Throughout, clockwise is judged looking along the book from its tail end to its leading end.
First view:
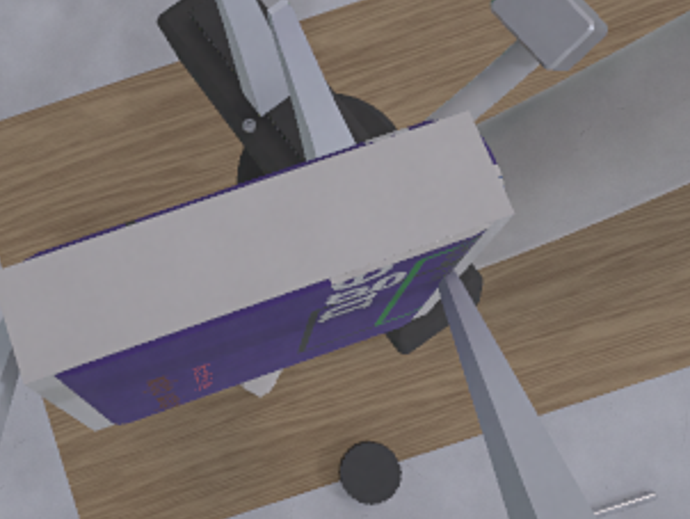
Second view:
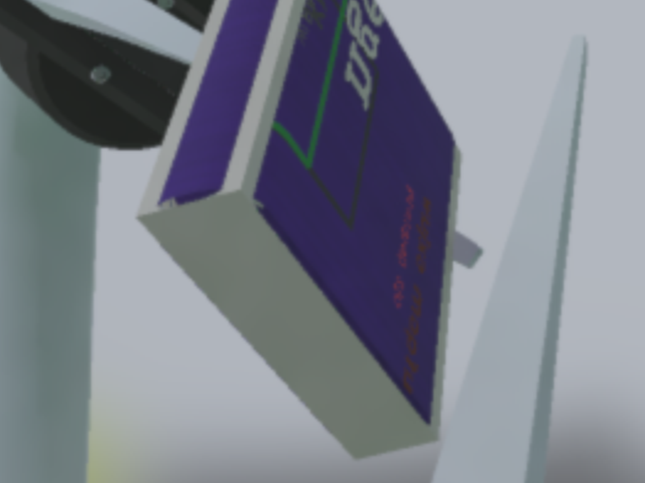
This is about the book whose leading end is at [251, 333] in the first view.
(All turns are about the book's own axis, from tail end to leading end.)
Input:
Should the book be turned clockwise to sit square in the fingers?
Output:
yes
